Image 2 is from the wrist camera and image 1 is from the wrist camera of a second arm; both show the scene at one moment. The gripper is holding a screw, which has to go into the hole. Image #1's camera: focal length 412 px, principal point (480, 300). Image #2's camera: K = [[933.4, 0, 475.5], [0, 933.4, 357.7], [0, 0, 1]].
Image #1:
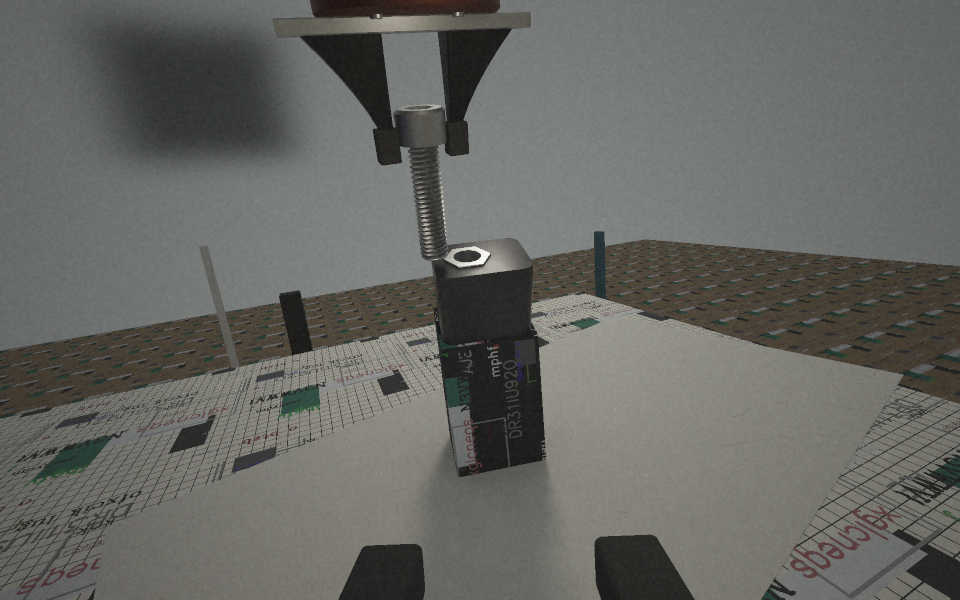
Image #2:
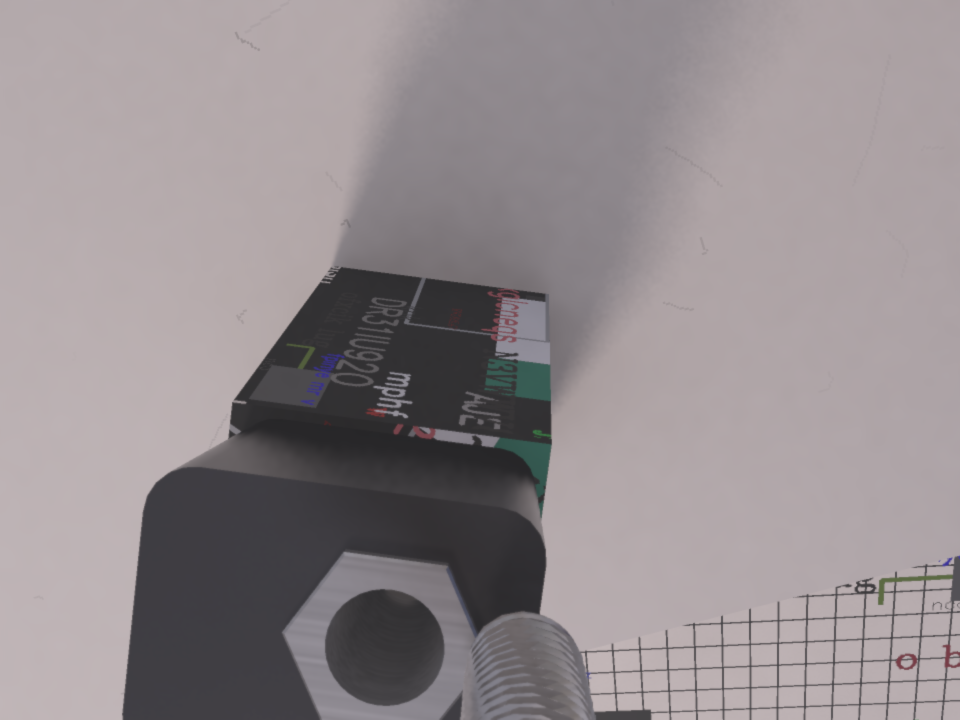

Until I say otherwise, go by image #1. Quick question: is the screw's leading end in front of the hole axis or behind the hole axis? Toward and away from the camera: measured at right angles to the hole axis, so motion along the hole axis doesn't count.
in front
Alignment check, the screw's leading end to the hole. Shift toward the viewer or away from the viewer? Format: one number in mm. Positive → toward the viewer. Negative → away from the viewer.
-3
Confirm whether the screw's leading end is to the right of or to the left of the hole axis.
left
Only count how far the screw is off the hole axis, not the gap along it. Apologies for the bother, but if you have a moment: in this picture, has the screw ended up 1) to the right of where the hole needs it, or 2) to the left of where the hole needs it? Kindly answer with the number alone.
2
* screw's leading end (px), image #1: (434, 255)
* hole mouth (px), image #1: (467, 256)
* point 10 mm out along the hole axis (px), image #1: (466, 240)
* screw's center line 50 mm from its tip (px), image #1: (425, 167)
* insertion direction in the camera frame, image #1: [0.04, 0.85, 0.53]
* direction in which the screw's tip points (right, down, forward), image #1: [0.04, 0.85, 0.53]
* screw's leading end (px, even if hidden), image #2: (524, 666)
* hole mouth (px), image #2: (384, 647)
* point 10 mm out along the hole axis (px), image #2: (374, 678)
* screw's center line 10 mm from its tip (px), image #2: (526, 700)
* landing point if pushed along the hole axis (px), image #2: (523, 655)
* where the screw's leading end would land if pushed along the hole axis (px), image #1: (435, 261)
